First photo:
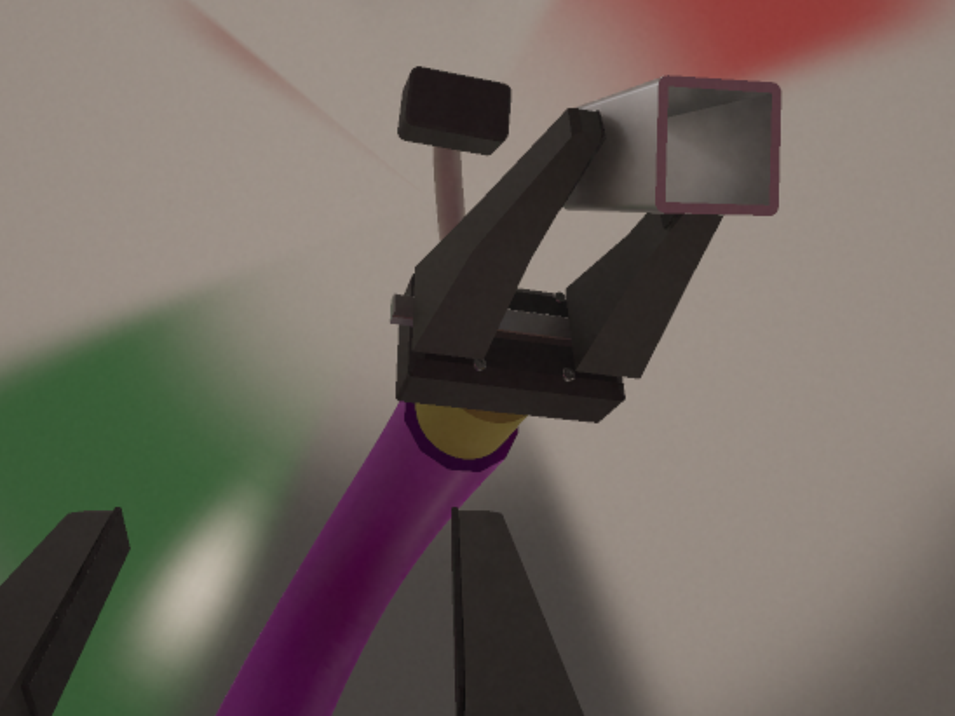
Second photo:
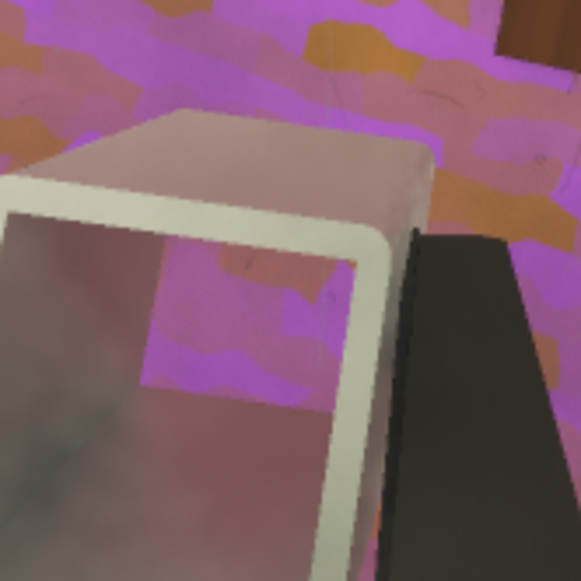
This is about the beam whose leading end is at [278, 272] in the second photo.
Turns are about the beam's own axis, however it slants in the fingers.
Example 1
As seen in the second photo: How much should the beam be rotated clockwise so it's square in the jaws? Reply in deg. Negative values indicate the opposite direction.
-8
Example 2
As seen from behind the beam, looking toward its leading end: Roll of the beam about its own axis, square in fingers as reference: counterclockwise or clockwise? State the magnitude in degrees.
8 deg clockwise
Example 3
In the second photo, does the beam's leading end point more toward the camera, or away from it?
away
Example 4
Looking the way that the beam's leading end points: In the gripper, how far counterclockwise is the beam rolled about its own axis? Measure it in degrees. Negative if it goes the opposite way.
-8
